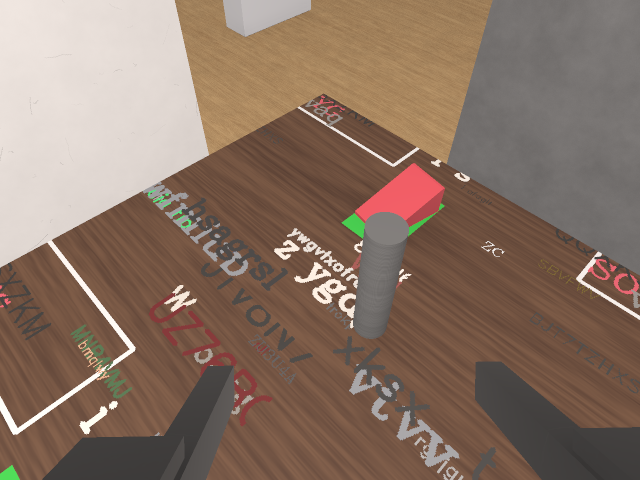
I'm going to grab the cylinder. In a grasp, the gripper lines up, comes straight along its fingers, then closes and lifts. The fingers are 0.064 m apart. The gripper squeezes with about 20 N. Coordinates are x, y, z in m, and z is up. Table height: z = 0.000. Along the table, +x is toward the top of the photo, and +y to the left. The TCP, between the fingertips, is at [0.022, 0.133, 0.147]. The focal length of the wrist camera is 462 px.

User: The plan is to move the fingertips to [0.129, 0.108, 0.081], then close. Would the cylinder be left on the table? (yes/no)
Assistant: no

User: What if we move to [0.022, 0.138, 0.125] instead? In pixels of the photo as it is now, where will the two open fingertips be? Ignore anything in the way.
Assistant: [227, 411] and [438, 407]
